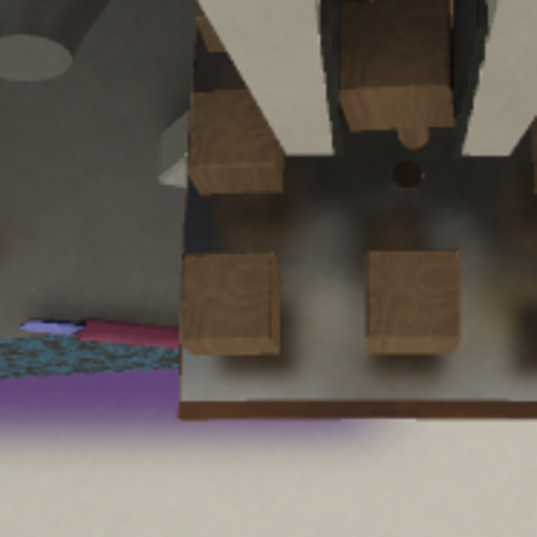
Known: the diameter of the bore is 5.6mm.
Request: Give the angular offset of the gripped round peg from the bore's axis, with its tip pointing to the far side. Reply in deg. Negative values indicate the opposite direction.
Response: 1

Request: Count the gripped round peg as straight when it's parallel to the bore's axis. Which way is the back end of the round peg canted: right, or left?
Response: It's canted left.

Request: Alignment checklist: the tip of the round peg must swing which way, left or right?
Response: left

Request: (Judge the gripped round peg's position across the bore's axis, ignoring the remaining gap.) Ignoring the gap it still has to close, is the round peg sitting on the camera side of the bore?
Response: Yes

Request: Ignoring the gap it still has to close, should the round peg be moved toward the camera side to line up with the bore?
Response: No

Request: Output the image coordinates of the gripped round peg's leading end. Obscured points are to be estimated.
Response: (413, 135)

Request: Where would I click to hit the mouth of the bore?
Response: (407, 174)

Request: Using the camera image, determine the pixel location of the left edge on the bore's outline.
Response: (392, 173)

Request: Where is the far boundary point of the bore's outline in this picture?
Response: (408, 160)

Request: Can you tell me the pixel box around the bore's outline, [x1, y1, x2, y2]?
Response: [392, 160, 422, 188]

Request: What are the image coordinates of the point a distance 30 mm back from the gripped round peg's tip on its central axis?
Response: (393, 46)

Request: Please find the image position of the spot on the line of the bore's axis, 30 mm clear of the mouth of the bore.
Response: (413, 104)

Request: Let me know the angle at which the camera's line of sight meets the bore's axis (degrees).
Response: 22 degrees

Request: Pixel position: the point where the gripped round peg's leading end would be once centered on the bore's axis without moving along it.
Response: (411, 127)

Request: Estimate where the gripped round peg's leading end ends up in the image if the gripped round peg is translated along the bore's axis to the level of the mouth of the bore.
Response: (409, 181)

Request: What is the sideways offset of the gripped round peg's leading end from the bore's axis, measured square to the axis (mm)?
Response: 1 mm
